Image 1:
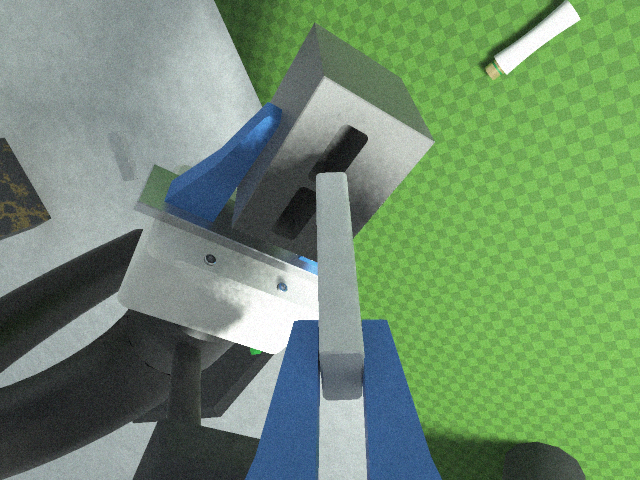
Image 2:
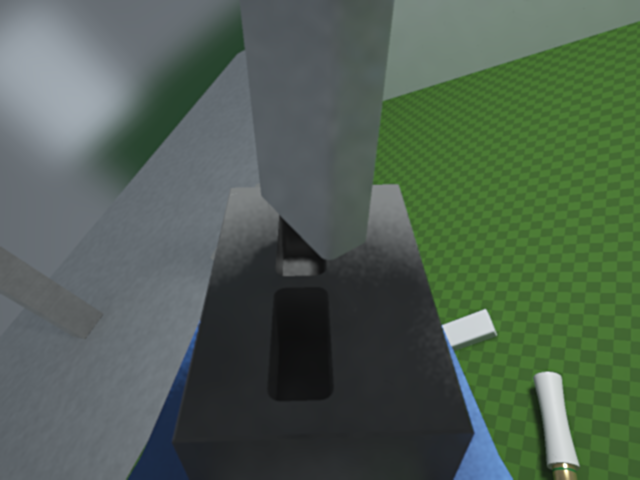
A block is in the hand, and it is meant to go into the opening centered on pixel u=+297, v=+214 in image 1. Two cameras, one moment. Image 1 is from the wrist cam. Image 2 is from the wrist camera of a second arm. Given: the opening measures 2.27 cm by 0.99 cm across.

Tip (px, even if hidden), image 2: (310, 216)
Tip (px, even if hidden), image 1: (331, 200)
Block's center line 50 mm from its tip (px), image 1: (340, 341)
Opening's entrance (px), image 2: (300, 337)
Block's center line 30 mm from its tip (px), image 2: (309, 45)
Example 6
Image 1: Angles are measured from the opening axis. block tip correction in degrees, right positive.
-2.4
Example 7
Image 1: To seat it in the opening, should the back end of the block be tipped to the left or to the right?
right
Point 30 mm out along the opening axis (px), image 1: (298, 276)
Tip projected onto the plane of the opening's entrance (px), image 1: (329, 179)
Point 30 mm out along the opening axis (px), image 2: (292, 181)
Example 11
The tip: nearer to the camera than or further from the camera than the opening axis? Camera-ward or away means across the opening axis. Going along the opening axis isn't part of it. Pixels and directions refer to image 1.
Nearer
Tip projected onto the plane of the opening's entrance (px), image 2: (311, 263)
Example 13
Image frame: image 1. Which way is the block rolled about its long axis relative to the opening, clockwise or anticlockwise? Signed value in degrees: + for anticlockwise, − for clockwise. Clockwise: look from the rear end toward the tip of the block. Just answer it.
+34.3
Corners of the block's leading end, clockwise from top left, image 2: (261, 194), (297, 179), (366, 241), (327, 261)
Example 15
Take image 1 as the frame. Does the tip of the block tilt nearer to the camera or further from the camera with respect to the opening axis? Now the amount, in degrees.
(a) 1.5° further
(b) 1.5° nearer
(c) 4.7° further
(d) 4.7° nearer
d
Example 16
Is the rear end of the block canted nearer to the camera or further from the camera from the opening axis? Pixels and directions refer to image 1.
Further
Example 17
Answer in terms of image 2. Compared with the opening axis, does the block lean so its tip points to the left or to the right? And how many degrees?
Left, 0.6°
